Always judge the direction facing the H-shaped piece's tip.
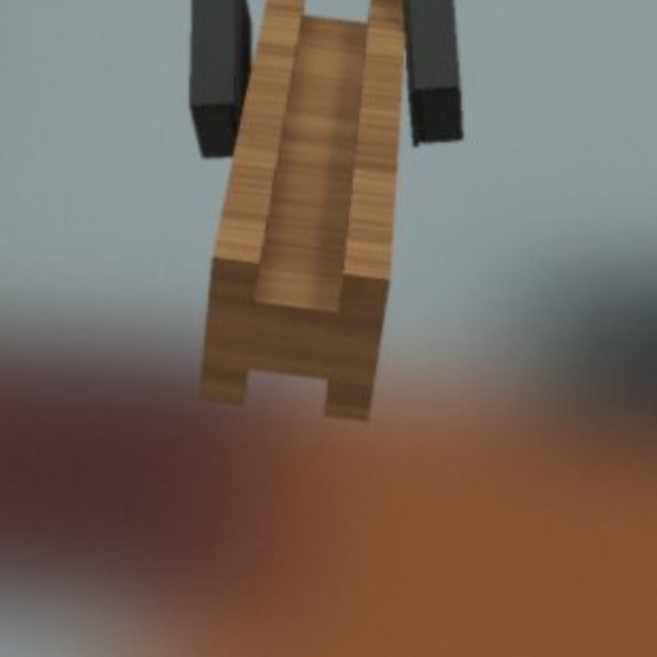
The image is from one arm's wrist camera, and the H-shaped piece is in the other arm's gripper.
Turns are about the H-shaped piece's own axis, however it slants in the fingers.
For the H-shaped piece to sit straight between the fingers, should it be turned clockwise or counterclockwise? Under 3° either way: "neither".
counterclockwise
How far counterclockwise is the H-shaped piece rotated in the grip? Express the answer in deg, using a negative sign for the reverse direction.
-12
